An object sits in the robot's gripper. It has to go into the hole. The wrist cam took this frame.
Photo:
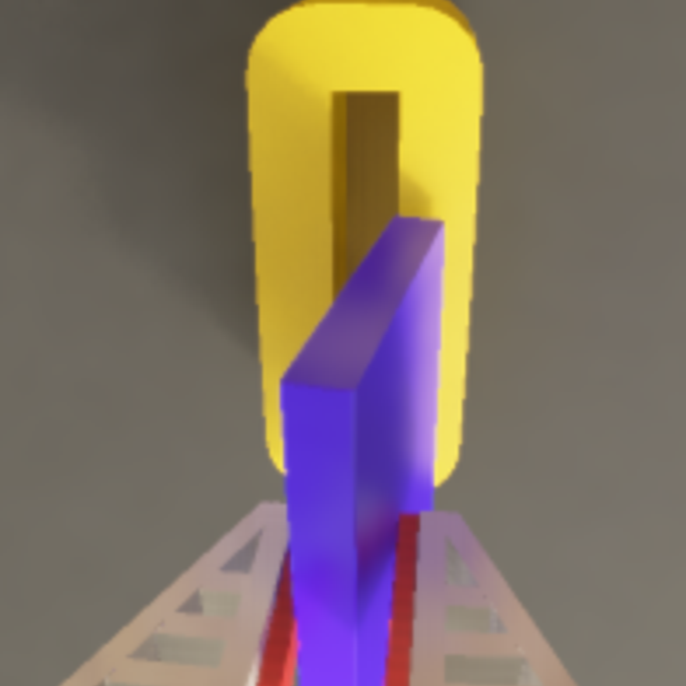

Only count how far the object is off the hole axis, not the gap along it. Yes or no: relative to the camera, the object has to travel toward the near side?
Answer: Yes

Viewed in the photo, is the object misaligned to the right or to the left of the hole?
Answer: Right

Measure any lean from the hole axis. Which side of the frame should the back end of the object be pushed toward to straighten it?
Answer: Right
